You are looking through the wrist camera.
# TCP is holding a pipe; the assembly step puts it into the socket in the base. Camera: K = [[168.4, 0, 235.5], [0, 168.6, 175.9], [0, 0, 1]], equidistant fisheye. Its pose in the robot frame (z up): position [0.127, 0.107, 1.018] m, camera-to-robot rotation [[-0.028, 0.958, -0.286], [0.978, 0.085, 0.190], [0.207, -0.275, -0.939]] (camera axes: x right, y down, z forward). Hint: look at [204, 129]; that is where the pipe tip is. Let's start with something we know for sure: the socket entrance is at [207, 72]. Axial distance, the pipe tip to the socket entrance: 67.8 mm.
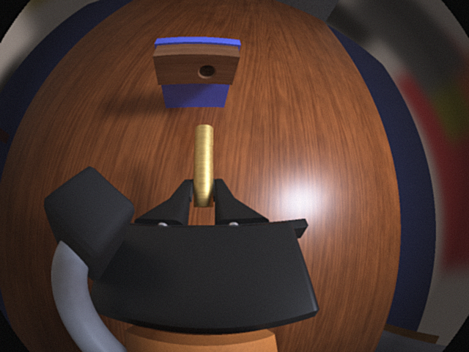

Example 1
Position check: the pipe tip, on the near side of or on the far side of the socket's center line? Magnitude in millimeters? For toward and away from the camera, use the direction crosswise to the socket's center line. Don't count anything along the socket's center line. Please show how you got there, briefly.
Tip at [204, 129], socket at [207, 72]
Gap along the axis ≈ 67.8 mm
Pushed straight in, it lands at [204, 73]
Its miss has a component of 1.2 px to the far side
Scale that way ≈ 0.74 px/mm
Offset = 1.2 / 0.74 = 1.6 mm
=> 1.6 mm to the far side
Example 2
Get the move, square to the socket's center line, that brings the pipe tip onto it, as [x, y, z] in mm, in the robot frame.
[-0.4, 2.8, 1.9]
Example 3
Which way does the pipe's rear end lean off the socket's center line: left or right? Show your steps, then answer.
Tip at [204, 129]
50 mm back along its center line: [203, 193]
If it were straight, that would be at [207, 193]
The difference has a component of 3.8 px left
At about 1.45 px/mm, that's 3.8 / 1.45 = 2.6 mm
Its rear end leans asin(2.6 / 50) = 3° that way, so its tip points right
=> Left
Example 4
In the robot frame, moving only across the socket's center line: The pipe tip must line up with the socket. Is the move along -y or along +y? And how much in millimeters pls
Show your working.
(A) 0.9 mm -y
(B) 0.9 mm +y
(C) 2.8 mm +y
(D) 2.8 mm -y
Move right ≈ 2.9 mm, along [-0.13, 0.99, 0.06]
Move to the far side ≈ -1.7 mm, along [-0.01, 0.06, -1.00]
y: 2.9 × 0.99 + -1.7 × 0.06 = 2.8 mm
=> C
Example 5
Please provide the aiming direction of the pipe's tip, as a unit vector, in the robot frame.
[-0.99, -0.08, 0.06]
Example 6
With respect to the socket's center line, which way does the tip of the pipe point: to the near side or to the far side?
Near side
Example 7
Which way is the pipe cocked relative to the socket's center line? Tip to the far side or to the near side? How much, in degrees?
3° to the near side
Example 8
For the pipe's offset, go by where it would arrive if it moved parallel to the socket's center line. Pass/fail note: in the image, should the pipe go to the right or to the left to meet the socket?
To the right
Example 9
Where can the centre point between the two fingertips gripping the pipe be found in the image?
[203, 181]
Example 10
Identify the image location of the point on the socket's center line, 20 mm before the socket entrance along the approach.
[207, 85]
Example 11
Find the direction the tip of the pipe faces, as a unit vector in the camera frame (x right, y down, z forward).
[-0.04, -0.98, 0.21]
